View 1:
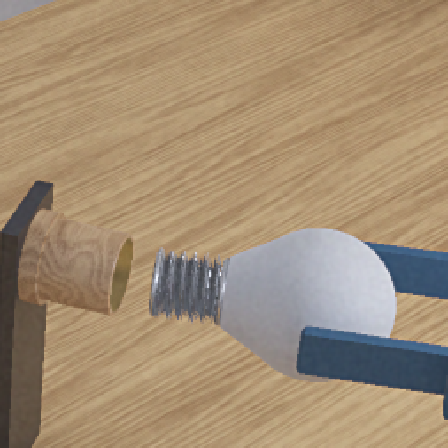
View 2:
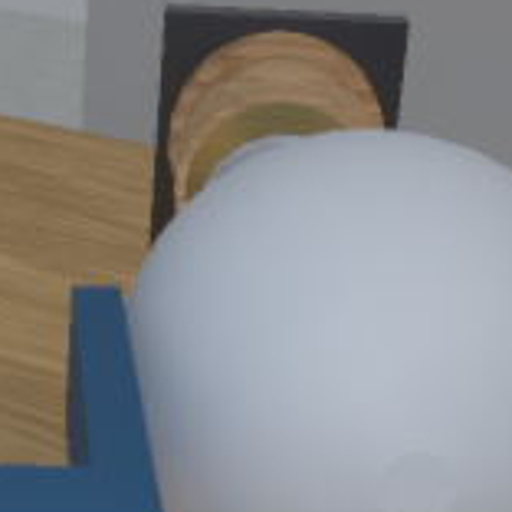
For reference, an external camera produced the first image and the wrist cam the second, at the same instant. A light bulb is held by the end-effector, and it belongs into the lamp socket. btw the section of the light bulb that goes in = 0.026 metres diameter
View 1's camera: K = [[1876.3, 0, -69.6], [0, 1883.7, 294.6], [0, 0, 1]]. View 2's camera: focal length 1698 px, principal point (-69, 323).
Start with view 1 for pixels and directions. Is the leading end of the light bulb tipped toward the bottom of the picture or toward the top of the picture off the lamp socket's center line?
down
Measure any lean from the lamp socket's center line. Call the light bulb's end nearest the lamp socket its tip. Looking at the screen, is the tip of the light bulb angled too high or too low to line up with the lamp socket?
Too low
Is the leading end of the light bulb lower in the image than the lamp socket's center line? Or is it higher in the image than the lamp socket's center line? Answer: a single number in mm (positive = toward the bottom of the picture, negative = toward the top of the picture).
-0.1
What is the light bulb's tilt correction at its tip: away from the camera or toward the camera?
The tip needs 6° away from the camera.
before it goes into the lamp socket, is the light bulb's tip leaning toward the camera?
yes
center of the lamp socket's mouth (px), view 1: (121, 274)
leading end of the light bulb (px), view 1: (154, 282)
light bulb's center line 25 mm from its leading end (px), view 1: (223, 291)
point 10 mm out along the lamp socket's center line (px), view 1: (148, 280)
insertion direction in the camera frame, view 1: [-0.93, -0.22, 0.30]
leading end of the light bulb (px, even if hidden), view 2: (281, 219)
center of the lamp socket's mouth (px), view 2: (278, 193)
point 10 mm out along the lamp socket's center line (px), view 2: (279, 213)
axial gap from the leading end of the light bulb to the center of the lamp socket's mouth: 12.2 mm
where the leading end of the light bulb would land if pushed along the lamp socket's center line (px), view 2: (280, 194)
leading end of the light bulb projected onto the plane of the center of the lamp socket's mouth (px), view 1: (121, 274)
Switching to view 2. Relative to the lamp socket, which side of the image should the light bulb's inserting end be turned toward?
Right
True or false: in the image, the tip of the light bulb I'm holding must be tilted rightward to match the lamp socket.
True
